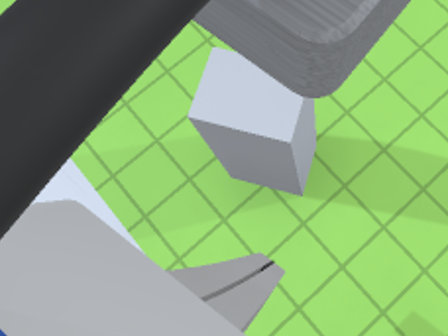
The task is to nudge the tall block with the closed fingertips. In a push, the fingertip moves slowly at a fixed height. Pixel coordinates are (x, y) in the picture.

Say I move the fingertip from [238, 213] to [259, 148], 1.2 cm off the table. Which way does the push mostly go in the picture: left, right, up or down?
up

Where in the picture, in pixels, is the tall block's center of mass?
[264, 133]

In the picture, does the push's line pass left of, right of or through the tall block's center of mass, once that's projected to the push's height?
Left of it

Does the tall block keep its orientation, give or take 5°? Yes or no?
No
